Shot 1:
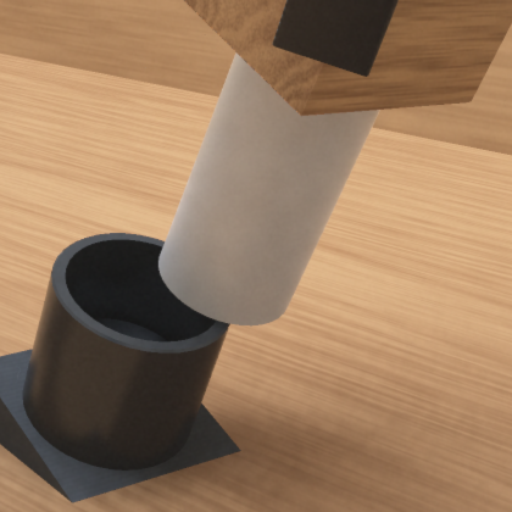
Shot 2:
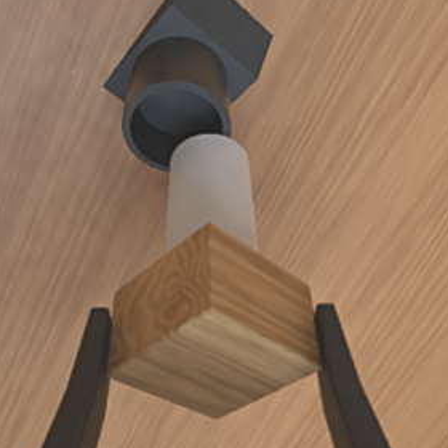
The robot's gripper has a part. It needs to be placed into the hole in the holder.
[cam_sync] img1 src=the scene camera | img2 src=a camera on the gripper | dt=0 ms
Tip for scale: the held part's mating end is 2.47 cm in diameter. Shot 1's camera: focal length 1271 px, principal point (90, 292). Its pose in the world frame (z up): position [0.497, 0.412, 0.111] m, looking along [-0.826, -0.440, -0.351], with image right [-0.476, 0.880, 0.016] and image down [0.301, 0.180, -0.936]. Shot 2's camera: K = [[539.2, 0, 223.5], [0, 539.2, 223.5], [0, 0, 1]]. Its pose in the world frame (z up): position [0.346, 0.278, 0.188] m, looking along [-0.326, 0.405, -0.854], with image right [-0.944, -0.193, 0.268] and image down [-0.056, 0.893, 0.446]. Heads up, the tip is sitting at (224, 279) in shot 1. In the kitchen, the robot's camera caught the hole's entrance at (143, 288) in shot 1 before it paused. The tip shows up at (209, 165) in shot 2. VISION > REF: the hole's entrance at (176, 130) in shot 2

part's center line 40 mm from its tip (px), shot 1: (303, 90)
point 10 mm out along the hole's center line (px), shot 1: (157, 243)
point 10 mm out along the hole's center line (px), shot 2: (175, 150)
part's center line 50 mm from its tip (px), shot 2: (212, 294)
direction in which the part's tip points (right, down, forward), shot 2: [-0.03, -0.72, 0.69]
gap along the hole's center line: 0.8 mm
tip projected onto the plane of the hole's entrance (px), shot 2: (209, 164)
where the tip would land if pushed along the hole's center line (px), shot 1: (223, 282)

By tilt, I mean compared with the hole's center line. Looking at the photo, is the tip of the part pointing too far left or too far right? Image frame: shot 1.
It's pointing too far left.

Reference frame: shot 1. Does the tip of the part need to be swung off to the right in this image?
Yes.

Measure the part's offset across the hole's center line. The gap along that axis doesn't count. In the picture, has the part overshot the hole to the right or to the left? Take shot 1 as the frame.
It has overshot to the right.

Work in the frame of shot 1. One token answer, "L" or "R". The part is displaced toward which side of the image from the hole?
R

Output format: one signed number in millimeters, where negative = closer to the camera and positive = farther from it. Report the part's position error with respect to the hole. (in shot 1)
9.1
